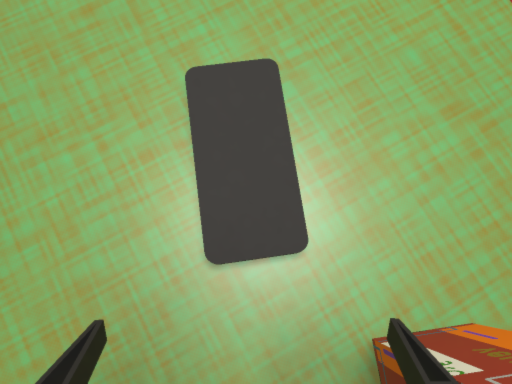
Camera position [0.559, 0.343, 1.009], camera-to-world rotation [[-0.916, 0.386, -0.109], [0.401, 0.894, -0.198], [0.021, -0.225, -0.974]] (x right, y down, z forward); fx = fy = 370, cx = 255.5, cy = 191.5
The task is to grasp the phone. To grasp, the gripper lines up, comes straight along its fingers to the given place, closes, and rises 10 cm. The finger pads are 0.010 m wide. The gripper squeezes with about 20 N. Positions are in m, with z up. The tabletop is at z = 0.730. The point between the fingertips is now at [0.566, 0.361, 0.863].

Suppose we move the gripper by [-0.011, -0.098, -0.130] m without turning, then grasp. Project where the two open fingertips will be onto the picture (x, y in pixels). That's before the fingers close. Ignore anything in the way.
[141, 176] and [278, 176]

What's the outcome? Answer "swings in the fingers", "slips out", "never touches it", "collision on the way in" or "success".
collision on the way in
